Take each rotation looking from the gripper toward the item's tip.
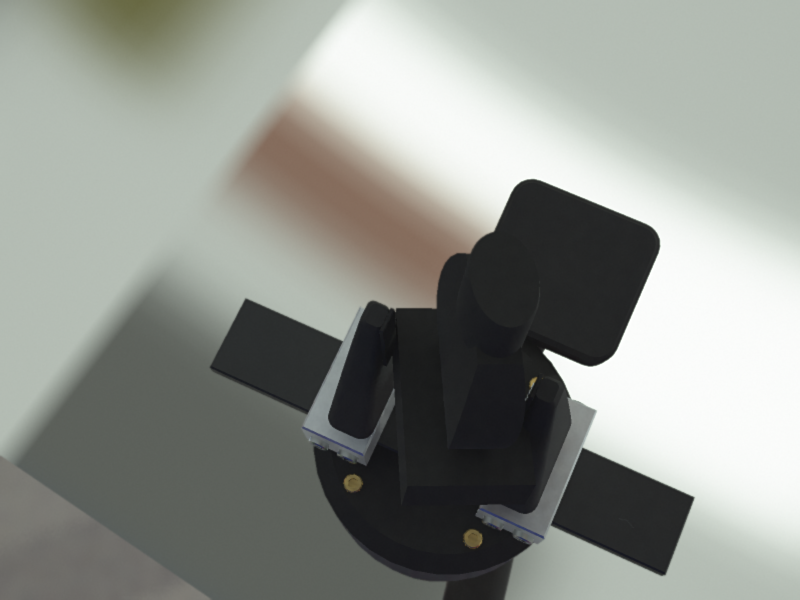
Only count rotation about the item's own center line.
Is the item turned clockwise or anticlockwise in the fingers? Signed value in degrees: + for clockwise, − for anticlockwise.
27
